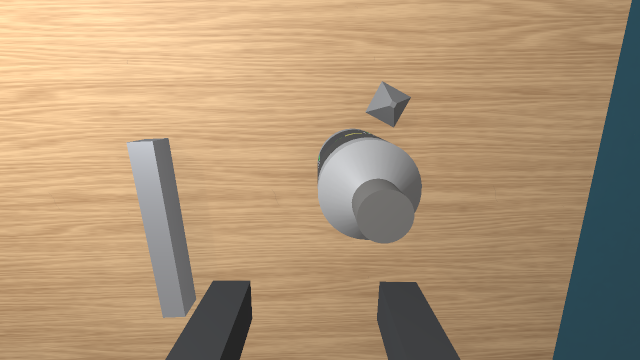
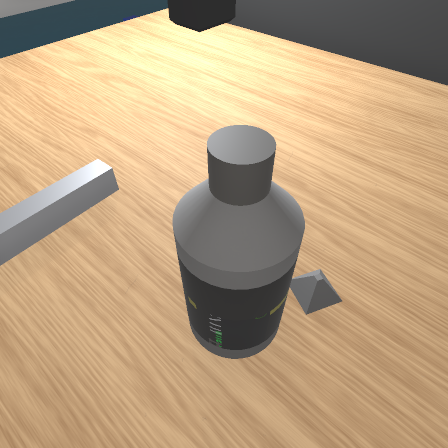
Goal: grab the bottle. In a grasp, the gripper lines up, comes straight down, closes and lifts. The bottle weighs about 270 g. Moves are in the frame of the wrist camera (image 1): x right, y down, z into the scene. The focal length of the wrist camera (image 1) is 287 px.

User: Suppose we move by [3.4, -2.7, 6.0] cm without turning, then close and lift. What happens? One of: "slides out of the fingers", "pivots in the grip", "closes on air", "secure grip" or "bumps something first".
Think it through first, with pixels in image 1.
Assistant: Open fingertips: [338, 204] and [416, 205]
Their height above the table: 12.4 cm
Way in: clear.
The fingers overlap it by 2.0 cm from their tips.
Width at the pads: 2.7 cm
Once gripped, the pads press on it head-on.
Weight: about 270 g
Center of mass: [360, 176], 0.1 cm horizontally from the middle of where it's gripped
The pads can hold that.
Answer: secure grip

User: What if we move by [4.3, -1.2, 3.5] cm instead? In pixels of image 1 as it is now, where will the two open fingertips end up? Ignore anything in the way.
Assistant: [363, 240] and [455, 241]

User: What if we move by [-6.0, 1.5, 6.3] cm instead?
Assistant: [172, 278] and [249, 278]

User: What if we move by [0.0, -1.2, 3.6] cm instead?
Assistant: [270, 241] and [362, 242]

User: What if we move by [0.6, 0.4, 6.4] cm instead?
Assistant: [290, 258] and [365, 259]

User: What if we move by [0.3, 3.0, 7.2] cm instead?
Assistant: [286, 298] and [358, 298]

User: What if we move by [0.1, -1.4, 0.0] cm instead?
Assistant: [254, 257] and [379, 258]

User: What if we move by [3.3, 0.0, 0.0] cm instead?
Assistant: [347, 297] and [472, 298]

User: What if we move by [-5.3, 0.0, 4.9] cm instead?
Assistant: [171, 258] and [255, 259]
